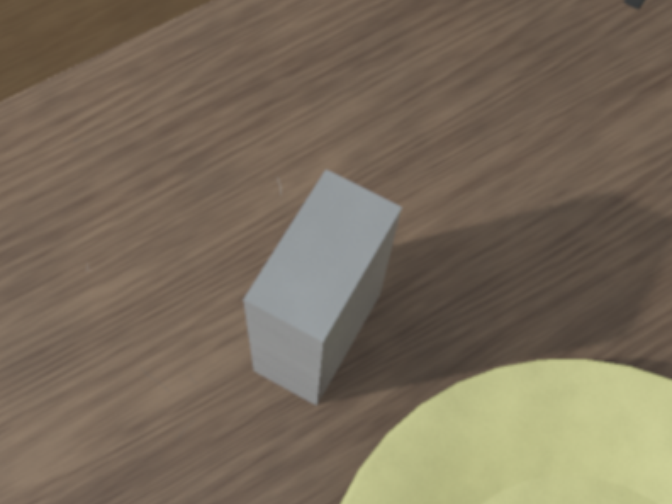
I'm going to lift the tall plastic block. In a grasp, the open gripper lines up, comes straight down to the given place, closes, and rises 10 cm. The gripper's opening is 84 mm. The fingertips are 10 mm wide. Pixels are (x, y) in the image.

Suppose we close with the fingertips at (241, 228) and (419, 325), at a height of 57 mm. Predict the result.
It's held firmly, and lifts cleanly.
